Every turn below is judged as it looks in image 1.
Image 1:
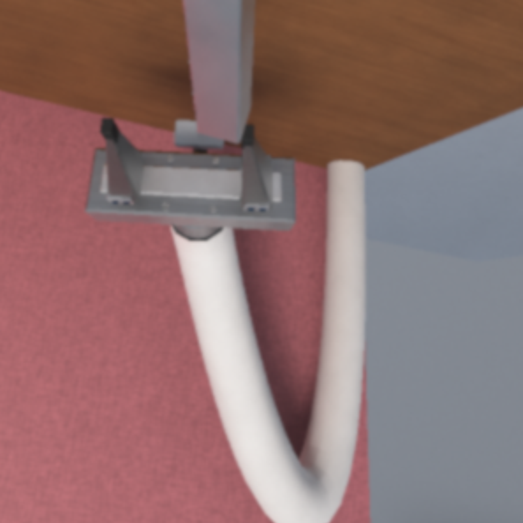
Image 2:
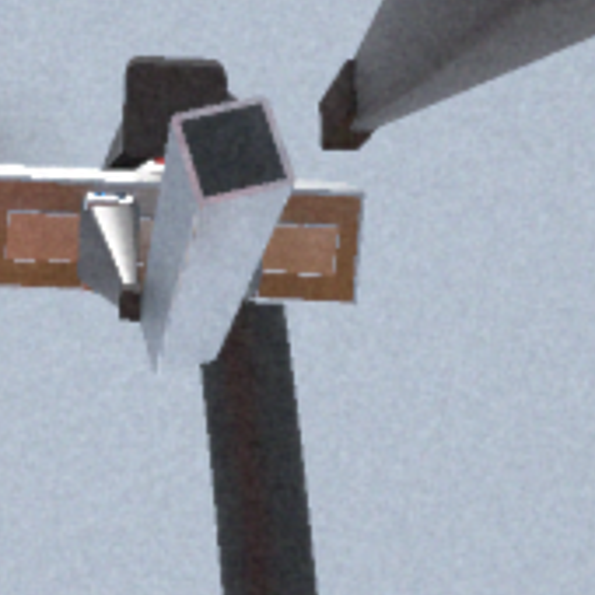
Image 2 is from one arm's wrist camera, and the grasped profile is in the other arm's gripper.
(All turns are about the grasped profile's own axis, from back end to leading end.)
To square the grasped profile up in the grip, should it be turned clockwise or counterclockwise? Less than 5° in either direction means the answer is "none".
counterclockwise
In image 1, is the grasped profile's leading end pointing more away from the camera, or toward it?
away
